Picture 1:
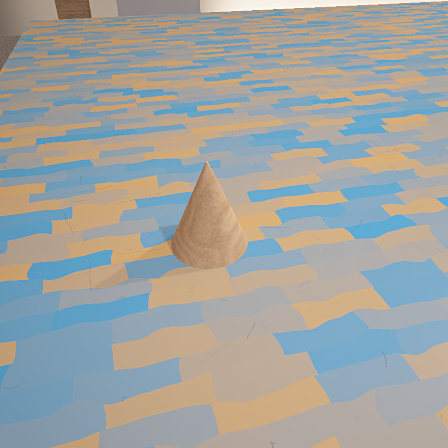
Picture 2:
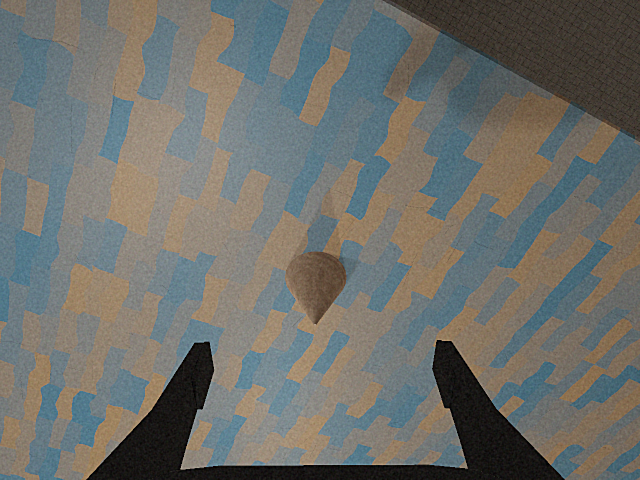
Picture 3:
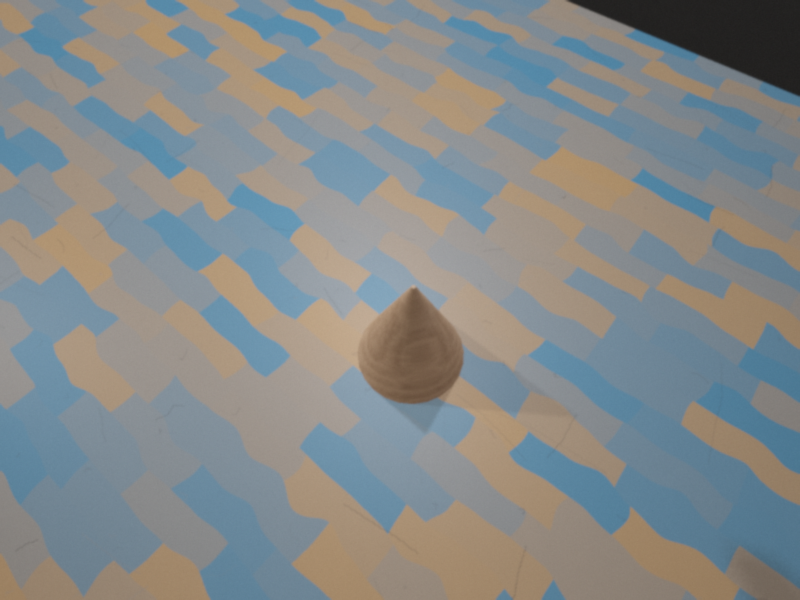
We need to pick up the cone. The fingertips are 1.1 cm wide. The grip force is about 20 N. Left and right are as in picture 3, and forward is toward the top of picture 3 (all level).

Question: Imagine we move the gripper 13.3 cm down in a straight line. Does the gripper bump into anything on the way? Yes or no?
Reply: No
